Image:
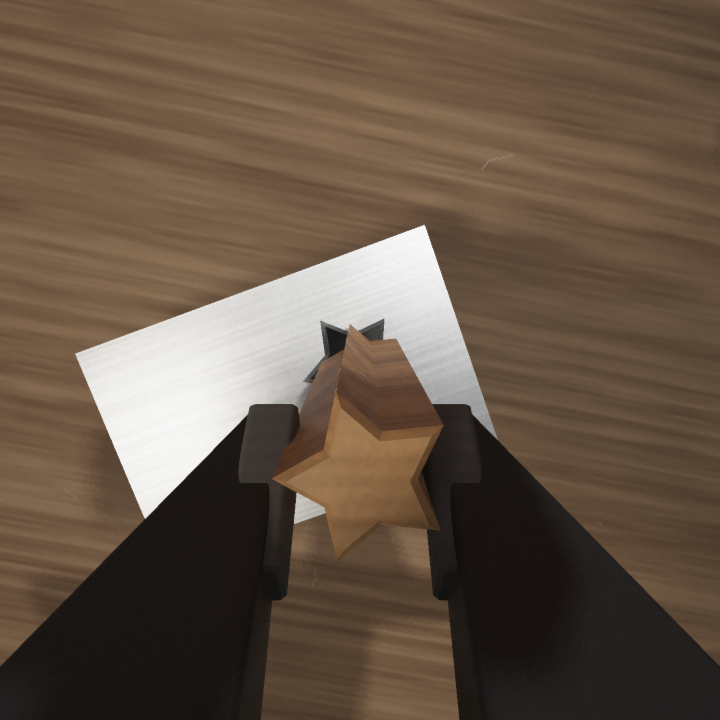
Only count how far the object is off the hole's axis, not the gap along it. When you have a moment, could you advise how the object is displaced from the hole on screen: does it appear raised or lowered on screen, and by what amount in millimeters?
Raised, 0.7 mm
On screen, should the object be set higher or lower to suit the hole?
lower
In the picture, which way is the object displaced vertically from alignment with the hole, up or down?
Up
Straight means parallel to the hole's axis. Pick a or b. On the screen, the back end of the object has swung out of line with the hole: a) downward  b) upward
a
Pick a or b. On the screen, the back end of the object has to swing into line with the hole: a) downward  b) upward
b
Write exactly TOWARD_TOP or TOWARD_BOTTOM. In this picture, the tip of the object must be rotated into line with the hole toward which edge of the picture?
TOWARD_BOTTOM
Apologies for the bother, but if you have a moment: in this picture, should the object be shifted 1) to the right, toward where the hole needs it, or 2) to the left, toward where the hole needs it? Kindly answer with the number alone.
2
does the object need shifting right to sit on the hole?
no
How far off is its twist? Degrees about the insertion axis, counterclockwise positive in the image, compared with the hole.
-19.9
